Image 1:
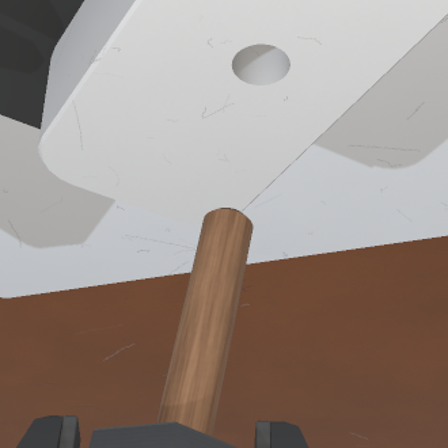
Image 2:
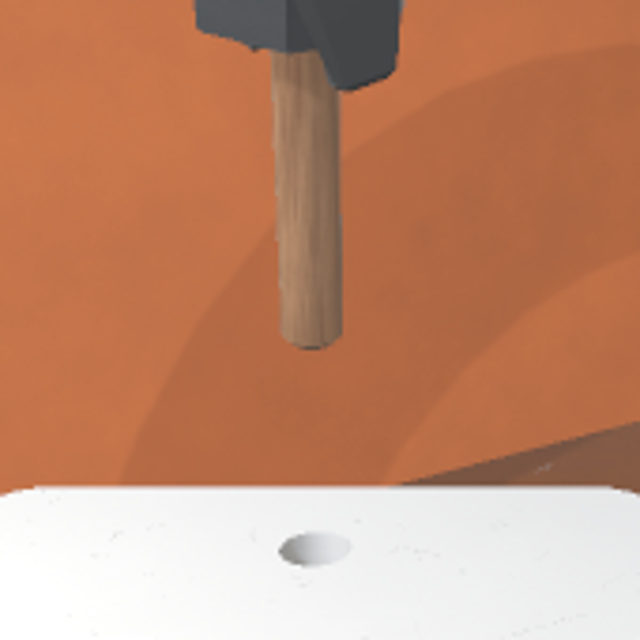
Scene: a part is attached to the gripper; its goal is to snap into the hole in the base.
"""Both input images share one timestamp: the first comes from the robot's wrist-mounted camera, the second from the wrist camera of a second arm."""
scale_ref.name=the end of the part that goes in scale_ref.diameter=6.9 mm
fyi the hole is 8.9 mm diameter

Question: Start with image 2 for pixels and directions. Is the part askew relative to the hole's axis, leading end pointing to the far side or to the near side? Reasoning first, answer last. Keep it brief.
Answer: If it were straight, the part would be seen about 70° from end-on
It's seen about 61° from end-on
Its back end leans 70 - 61 = 9° to the near side, so its leading end points to the far side
Answer: far side
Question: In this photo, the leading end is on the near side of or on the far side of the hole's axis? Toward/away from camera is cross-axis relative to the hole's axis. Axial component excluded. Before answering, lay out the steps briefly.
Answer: Image 2: leading end at (312,339), hole at (315,548)
Image 1: leading end at (229,218), hole at (260,65)
Let g be the gap along the axis, d the offset away from image 2's camera, and s the offset to the right in image 2
s ≈ 1.5 mm
In image 2 it looks 23.3 mm out along the axis: 0.88 g + 0.47 d = 23.3
In image 1 it looks -4.3 mm across the axis (right is positive): 0.92 d - 0.38 s = -4.3
Solving: g = 28.6 mm, d = -4.1 mm
Answer: near side
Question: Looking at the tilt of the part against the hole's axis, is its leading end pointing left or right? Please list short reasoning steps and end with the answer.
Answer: Leading end at (312,339)
30 mm back along its center line: (305,77)
If it were straight, that would be at (292,66)
The difference has a component of 11.4 px right
At about 9.81 px/mm, that's 11.4 / 9.81 = 1.2 mm
Its back end leans asin(1.2 / 30) = 2° that way, so its leading end points left
Answer: left
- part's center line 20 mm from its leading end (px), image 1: (202,343)
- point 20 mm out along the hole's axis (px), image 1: (261,169)
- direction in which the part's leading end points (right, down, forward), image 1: [0.18, -0.82, 0.54]
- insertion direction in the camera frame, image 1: [0.03, -0.85, 0.53]
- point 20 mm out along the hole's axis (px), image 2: (303,397)
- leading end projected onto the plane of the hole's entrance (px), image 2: (329,563)
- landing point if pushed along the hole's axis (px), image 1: (232,64)
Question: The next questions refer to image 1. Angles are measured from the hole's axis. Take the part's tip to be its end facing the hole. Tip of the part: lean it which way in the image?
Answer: Left
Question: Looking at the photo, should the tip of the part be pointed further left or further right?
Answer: It should be pointed further left.
